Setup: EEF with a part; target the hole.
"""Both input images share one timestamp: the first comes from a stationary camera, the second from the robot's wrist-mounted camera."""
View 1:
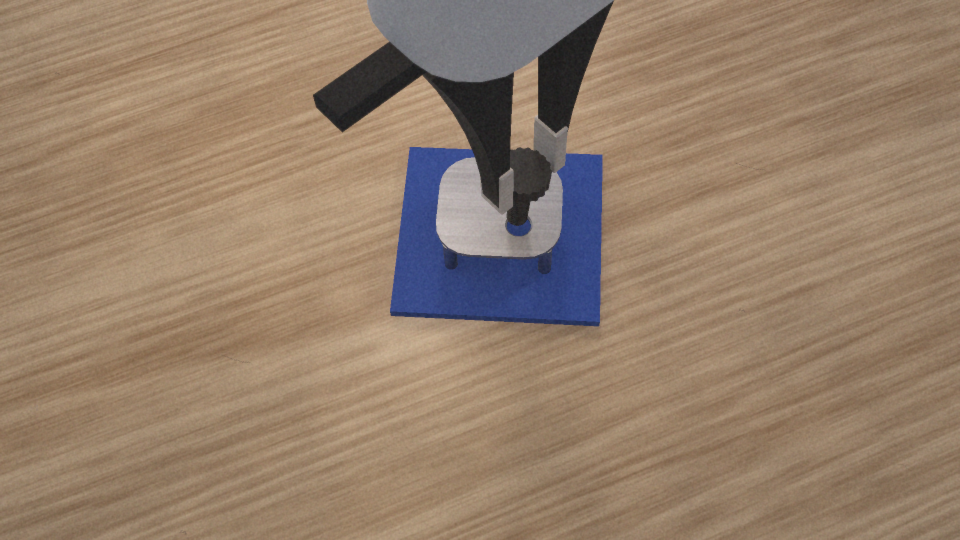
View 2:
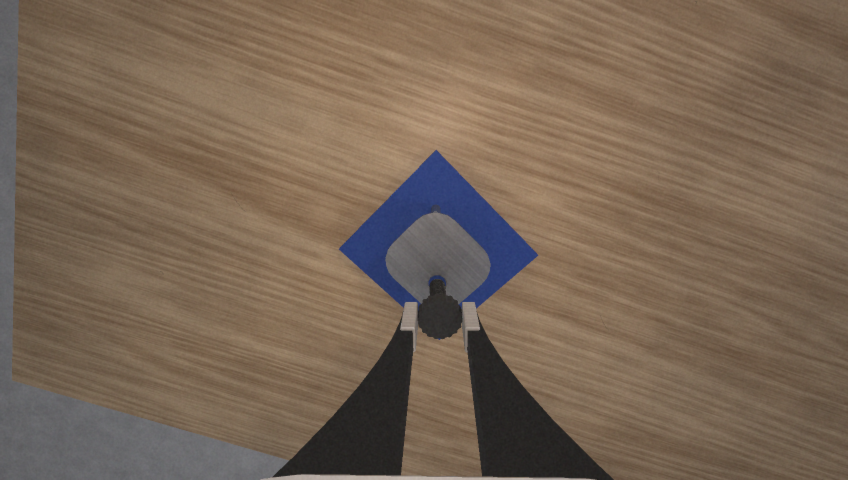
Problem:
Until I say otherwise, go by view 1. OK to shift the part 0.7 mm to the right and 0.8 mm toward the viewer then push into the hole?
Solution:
No. Swing the part's tail end 4 deg to the left, pivoting on its tip. Then make that move, and push it straight in.
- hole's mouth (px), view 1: (518, 224)
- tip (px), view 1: (516, 217)
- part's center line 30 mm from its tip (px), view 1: (523, 173)
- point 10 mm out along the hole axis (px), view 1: (518, 210)
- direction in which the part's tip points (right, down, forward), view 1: [-0.04, 0.46, 0.89]
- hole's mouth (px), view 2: (437, 284)
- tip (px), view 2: (437, 285)
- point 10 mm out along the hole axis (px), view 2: (437, 292)
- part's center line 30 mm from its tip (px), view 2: (440, 318)
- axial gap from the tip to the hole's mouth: 4.2 mm
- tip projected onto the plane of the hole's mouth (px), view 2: (437, 282)
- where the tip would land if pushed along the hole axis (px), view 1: (516, 222)
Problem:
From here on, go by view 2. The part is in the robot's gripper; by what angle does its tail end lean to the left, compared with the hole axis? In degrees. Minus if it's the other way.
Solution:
-2
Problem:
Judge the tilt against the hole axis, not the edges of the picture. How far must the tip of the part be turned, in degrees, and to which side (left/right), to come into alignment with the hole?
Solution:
2 degrees, right
